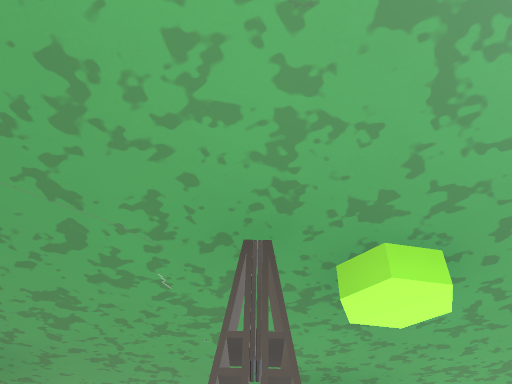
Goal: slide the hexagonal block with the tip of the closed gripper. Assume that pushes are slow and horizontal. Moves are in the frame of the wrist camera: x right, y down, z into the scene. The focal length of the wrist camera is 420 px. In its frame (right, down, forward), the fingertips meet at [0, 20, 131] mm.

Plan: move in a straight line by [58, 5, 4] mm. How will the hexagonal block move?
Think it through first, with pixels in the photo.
The push goes from [257, 255] to [436, 268].
In the photo, it goes mostly right.
The center of mass is at [393, 288]. Projected to the push's height, it's at [394, 293].
The push's line passes above the center of mass.
Pushing right, above the center of mass, turns it clockwise.
Answer: It slides, and turns clockwise by about 45° (seen from above).

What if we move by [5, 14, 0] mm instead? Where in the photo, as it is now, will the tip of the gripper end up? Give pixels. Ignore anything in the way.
[273, 300]
